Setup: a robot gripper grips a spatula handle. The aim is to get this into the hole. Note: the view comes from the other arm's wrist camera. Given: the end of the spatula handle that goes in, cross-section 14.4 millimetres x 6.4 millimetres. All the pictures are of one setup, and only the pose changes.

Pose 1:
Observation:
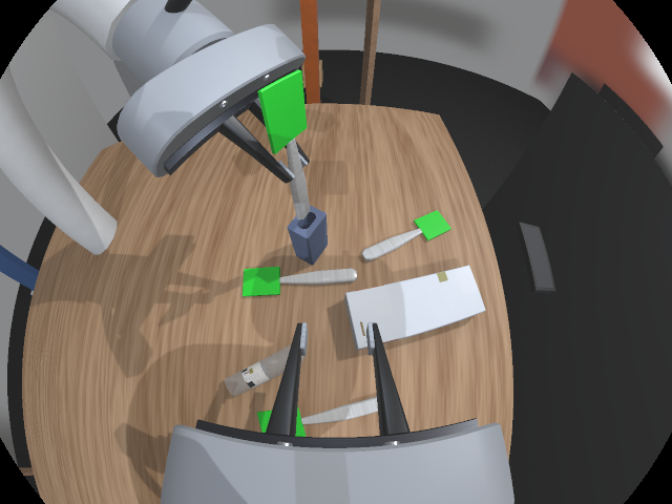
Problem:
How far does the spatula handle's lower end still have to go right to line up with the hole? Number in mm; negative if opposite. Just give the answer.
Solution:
1.9

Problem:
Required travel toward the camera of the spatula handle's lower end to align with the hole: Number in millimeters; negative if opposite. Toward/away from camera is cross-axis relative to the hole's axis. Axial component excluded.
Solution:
-0.3

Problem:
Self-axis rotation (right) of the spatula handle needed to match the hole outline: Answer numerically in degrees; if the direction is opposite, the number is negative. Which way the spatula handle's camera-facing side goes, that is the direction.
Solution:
0
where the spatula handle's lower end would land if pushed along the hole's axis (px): [304, 220]

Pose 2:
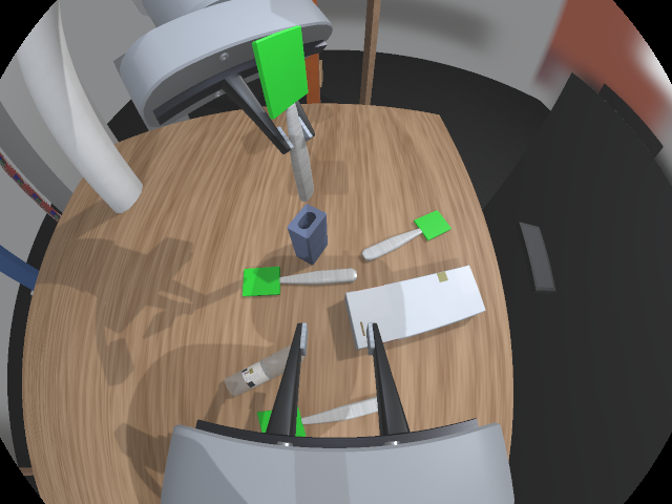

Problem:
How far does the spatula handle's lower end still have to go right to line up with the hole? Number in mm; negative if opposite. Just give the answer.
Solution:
-3.3

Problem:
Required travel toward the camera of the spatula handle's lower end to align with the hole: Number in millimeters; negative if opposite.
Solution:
-3.0

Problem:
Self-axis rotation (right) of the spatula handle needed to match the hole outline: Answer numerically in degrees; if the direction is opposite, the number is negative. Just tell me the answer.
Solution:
-3
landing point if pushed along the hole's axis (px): [311, 222]

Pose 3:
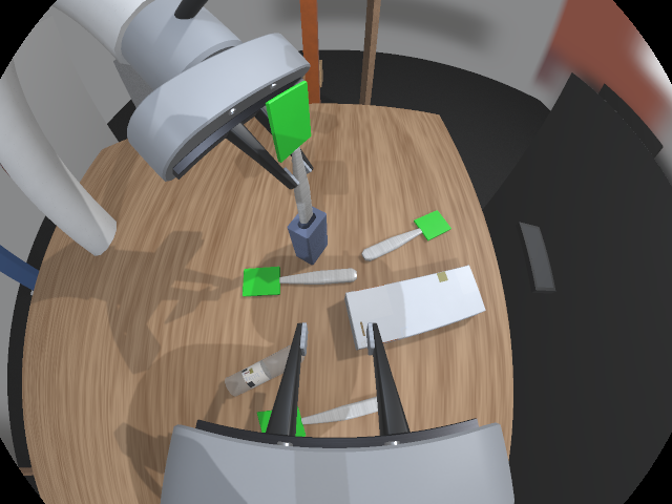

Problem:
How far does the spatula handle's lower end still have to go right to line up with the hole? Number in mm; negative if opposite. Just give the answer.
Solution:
0.0

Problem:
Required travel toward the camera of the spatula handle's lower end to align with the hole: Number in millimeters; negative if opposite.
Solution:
0.0

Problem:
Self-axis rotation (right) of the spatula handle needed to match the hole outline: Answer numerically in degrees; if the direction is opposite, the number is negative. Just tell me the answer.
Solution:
0
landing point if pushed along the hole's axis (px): [306, 220]

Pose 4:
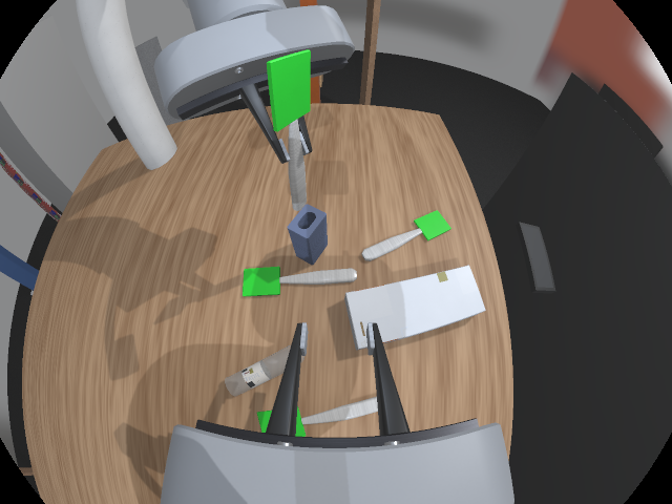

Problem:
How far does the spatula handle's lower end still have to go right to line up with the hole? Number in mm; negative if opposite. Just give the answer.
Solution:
3.7

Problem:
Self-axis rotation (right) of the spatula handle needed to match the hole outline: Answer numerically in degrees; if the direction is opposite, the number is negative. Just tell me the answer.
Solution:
0
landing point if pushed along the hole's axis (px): [302, 220]

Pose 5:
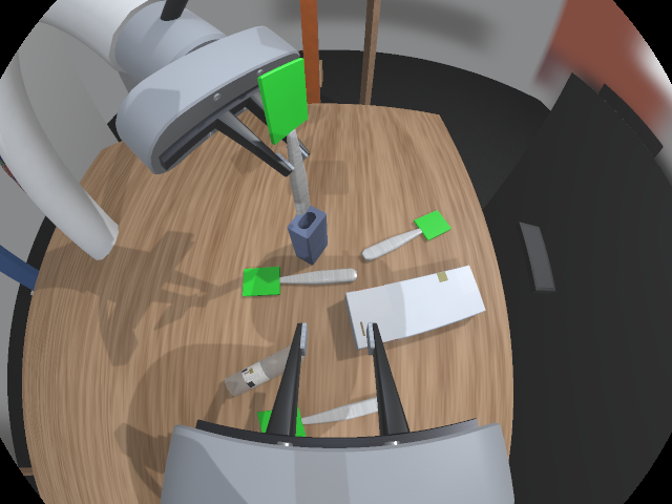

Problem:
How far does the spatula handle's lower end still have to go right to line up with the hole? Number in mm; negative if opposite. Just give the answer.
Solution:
1.3

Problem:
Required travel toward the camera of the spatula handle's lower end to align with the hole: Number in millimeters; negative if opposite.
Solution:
-1.2

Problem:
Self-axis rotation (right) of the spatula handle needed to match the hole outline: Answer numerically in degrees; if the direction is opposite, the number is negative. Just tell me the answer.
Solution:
0
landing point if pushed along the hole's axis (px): [305, 221]

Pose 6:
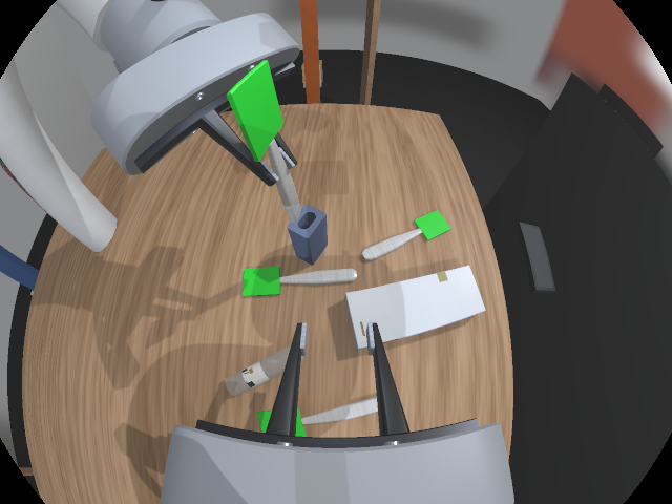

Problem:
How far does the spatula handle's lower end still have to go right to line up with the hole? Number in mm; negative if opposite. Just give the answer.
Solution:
7.8

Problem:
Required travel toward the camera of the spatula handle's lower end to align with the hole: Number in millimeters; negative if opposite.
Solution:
-8.7

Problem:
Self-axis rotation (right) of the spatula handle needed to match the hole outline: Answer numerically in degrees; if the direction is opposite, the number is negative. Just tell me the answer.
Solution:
-16
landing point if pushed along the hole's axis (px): [299, 230]

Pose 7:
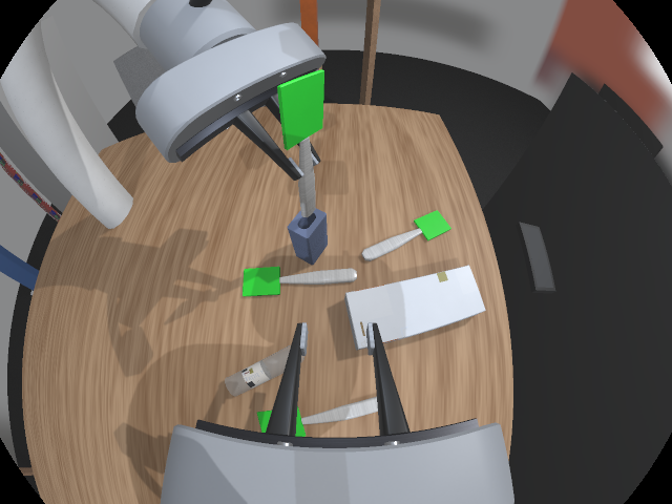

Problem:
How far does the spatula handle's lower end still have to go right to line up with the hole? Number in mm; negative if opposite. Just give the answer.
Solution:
-2.4

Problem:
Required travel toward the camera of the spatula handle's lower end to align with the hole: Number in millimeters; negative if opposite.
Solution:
0.8

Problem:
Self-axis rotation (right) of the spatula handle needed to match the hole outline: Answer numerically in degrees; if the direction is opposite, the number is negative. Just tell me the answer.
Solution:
8
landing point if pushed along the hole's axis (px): [309, 219]

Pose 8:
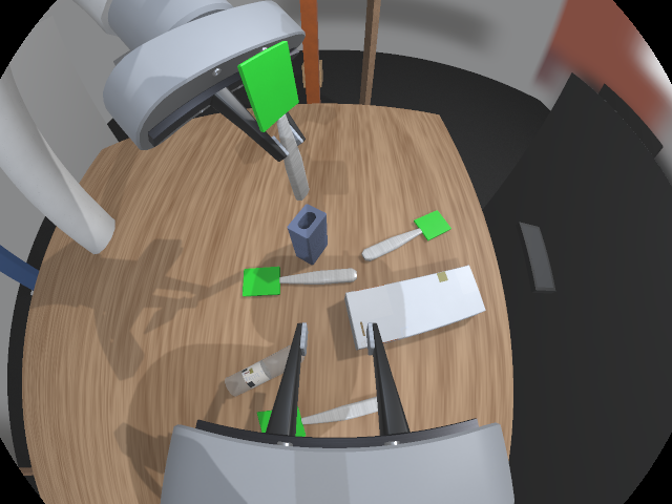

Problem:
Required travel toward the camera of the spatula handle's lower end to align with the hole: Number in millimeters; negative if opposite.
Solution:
5.7

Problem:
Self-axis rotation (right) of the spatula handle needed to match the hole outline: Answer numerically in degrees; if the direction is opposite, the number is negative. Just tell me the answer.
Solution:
0
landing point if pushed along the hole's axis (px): [306, 215]
